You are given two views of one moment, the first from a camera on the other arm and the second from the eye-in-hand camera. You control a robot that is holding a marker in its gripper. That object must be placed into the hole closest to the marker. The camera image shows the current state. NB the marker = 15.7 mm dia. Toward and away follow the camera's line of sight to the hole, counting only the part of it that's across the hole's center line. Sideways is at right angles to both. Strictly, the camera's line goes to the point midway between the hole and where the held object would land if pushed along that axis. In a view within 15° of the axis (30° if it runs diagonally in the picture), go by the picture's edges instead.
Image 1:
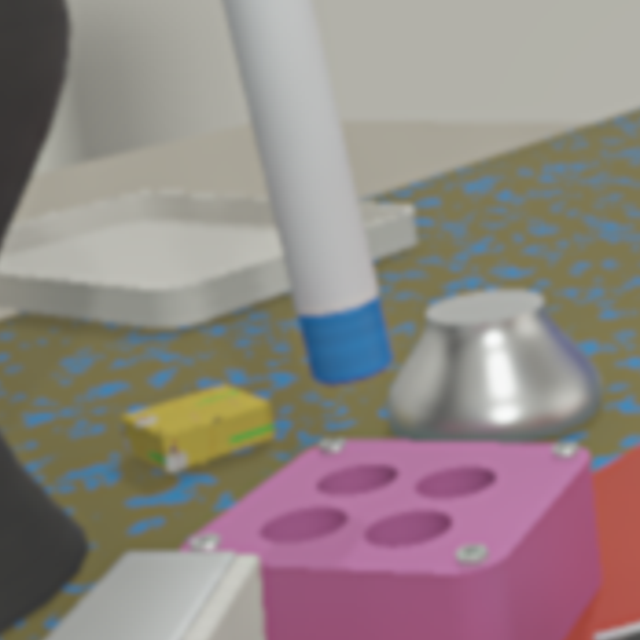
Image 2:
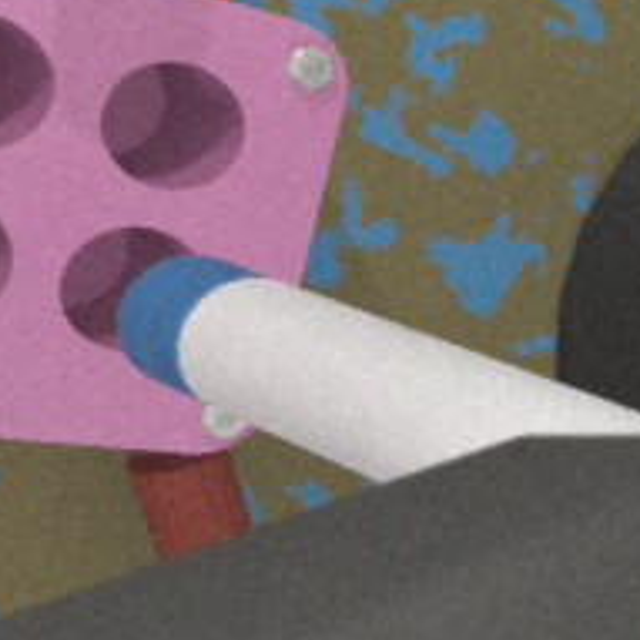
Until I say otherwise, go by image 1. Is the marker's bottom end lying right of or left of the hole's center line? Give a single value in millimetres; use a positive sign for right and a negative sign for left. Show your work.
Leading end at (353, 372), hole at (357, 479)
Gap along the axis ≈ 22.8 mm
Pushed straight in, it lands at (367, 481)
Its miss has a component of 9.8 px right
Scale that way ≈ 5.22 px/mm
Offset = 9.8 / 5.22 = 1.9 mm
So: 1.9
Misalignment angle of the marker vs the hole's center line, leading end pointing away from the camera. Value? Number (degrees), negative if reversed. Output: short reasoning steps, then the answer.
If it were straight, the marker would be seen about 73° from end-on
It's seen about 75° from end-on
Its tail end leans 75 - 73 = 2° away from the camera, so its leading end points towards the camera
So: -2
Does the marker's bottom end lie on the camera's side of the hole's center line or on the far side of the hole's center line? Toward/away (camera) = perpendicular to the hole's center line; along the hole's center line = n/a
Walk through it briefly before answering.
Image 1: leading end at (353, 372), hole at (357, 479)
Image 2: leading end at (187, 319), hole at (134, 289)
Let g be the gap along the axis, d the offset away from image 1's camera, and s the offset to the right in image 1
s ≈ 1.9 mm
In image 1 it looks 20.5 mm out along the axis: 0.93 g + 0.36 d = 20.5
In image 2 it looks 0.2 mm across the axis (down is positive): 0.63 d + 0.78 s = 0.2
Solving: g = 22.8 mm, d = -2.0 mm
So: Camera's side
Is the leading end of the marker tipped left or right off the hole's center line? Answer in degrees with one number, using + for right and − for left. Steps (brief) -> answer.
Leading end at (353, 372)
50 mm back along its center line: (295, 124)
If it were straight, that would be at (321, 121)
The difference has a component of 25.6 px left
At about 5.5 px/mm, that's 25.6 / 5.5 = 4.7 mm
Its tail end leans asin(4.7 / 50) = 5° that way, so its leading end points right
So: 5
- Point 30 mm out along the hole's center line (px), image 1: (339, 335)
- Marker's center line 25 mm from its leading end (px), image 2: (304, 366)
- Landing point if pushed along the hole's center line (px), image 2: (112, 279)
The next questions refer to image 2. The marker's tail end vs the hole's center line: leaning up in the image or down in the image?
Up
